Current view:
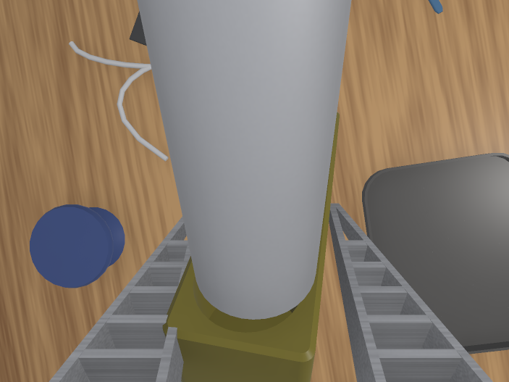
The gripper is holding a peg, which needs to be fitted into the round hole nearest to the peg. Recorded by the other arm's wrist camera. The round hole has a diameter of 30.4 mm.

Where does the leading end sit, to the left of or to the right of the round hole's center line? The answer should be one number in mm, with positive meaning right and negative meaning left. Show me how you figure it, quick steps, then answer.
Leading end at x=255, y=264, round hole at x=248, y=280
Gap along the axis ≈ 12.0 mm
Pushed straight in, it lands at x=256, y=291
Its miss has a component of 7.6 px right
Scale that way ≈ 3.68 px/mm
Offset = 7.6 / 3.68 = 2.1 mm
So: 2.1
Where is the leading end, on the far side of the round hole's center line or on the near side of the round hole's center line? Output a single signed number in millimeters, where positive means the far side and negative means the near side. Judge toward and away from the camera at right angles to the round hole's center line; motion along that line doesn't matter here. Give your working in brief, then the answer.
Leading end at x=255, y=264, round hole at x=248, y=280
Gap along the axis ≈ 12.0 mm
Pushed straight in, it lands at x=256, y=291
Its miss has a component of 11.3 px to the near side
Scale that way ≈ 3.14 px/mm
Offset = 11.3 / 3.14 = 3.6 mm
So: -3.6
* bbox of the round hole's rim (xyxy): [193, 238, 303, 332]
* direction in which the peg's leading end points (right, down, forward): [0.02, 0.74, 0.67]
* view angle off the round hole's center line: 35°
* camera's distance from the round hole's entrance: 11.4 cm
